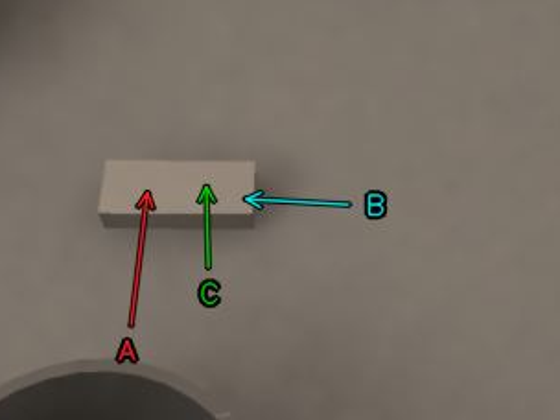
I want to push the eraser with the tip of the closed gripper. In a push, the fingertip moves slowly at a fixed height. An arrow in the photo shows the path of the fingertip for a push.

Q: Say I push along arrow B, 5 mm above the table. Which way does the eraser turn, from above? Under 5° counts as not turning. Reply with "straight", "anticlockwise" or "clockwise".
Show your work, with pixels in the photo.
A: The push goes from (348, 204) to (246, 199).
In the photo, it goes mostly left.
The center of mass is at (180, 194).
The push's line passes through the center of mass.
Pushing left, through the center of mass, slides it with almost no turn.
Answer: straight
